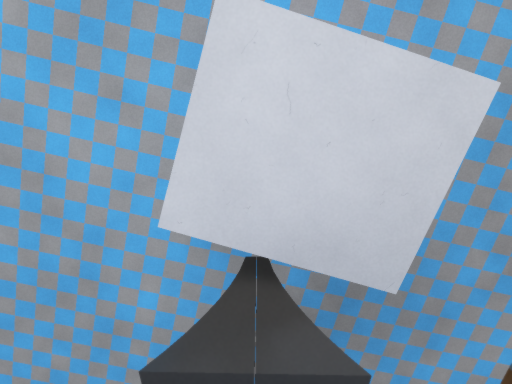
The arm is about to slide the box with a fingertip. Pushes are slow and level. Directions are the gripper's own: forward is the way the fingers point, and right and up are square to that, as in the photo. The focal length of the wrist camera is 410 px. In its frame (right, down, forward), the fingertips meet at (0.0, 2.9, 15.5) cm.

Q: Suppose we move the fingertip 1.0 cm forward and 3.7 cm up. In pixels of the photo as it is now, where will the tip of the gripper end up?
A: (257, 169)

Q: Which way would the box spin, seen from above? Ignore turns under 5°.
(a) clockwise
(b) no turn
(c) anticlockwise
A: a
